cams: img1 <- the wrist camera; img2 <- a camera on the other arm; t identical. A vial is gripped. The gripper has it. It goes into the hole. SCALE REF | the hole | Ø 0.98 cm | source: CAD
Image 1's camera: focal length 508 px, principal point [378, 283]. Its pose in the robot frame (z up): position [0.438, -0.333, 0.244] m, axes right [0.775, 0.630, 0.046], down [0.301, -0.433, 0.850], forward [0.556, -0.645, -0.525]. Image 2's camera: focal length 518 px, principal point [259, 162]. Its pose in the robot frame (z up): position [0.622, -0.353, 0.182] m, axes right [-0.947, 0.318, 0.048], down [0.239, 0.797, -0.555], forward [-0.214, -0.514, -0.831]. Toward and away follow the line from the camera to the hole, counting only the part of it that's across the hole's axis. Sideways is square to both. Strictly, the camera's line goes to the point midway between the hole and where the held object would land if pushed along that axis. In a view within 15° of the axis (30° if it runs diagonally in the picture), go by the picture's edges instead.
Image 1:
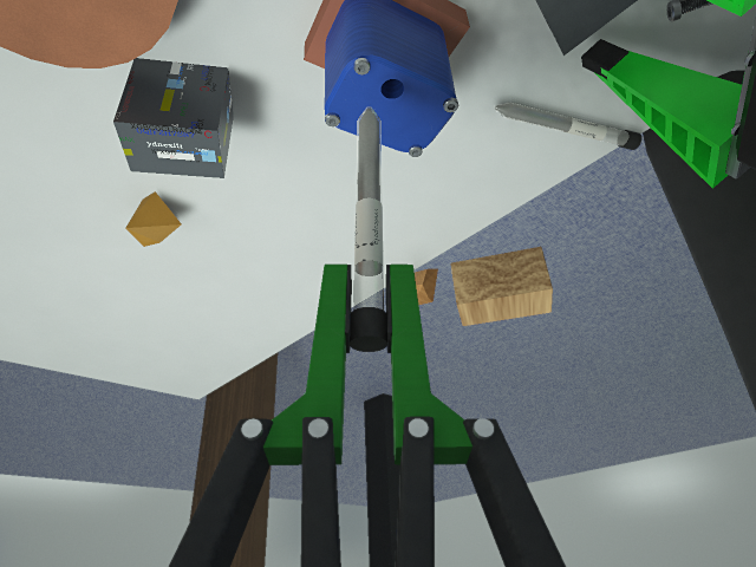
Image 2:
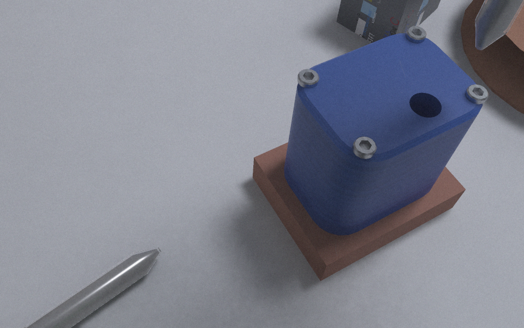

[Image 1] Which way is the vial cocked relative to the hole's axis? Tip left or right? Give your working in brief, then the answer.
Tip at [369, 108]
50 mm back along its center line: [368, 207]
If it were straight, that would be at [374, 207]
The difference has a component of 5.8 px left
At about 2.96 px/mm, that's 5.8 / 2.96 = 2.0 mm
Its back end leans asin(2.0 / 50) = 2° that way, so its tip points right
Final answer: right

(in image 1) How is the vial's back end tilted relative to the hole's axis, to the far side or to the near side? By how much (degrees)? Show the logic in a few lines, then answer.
If it were straight, the vial would be seen about 39° from end-on
It's seen about 39° from end-on
Its back end leans 39 - 39 = 0°
Final answer: 0°

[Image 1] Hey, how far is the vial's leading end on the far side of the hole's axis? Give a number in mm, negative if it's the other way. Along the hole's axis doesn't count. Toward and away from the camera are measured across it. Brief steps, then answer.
Image 1: tip at [369, 108], hole at [392, 89]
Image 2: tip at [479, 47], hole at [425, 104]
Let g be the gap along the axis, d the offset away from image 1's camera, and s the offset to the right in image 1
s ≈ -9.9 mm
In image 1 it looks 6.0 mm out along the axis: 0.61 g + 0.79 d + 0.03 s = 6.0
In image 2 it looks 6.4 mm across the axis (right is positive): -1.0 d + 0.01 s = 6.4
Solving: g = 18.7 mm, d = -6.5 mm
Final answer: -6.5

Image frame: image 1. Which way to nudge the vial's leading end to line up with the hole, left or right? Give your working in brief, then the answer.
Tip at [369, 108], hole at [392, 89]
Gap along the axis ≈ 18.7 mm
Pushed straight in, it lands at [367, 77]
Its miss has a component of 24.0 px left
Scale that way ≈ 2.42 px/mm
Offset = 24.0 / 2.42 = 9.9 mm
Final answer: right

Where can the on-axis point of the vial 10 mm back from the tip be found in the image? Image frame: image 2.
[495, 18]

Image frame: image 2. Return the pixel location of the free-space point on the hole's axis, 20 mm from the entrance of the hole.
[448, 57]

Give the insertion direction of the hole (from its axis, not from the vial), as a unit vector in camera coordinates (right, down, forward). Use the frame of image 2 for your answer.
[-0.05, 0.55, 0.83]

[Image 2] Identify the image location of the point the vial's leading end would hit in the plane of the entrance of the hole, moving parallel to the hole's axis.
[455, 91]

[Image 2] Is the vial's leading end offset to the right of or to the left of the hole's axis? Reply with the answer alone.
right

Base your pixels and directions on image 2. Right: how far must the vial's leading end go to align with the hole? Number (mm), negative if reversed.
-6.2
